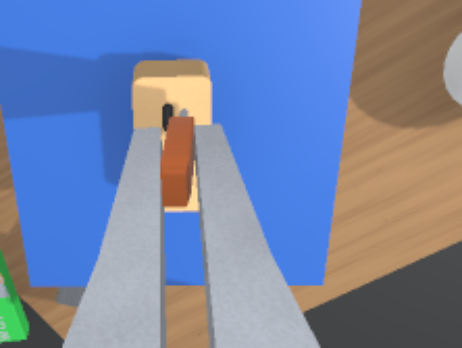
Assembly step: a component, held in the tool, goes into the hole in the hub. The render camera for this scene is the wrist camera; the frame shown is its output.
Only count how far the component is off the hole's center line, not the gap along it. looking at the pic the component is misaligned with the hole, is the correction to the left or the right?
to the left
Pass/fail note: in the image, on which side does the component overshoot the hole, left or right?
Right
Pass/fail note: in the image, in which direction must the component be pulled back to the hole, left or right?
Left
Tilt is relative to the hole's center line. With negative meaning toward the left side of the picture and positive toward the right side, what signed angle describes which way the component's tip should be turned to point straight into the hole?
-6°
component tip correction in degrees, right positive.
-6
